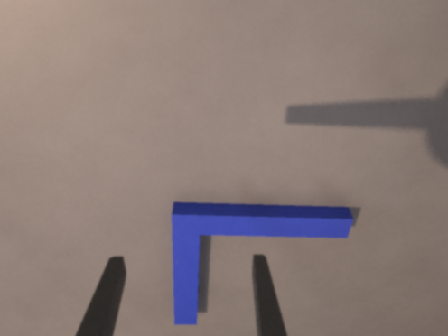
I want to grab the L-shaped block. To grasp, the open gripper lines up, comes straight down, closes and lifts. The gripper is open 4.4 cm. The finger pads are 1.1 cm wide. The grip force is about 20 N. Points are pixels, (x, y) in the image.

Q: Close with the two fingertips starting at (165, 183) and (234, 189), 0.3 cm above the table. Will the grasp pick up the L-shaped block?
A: No
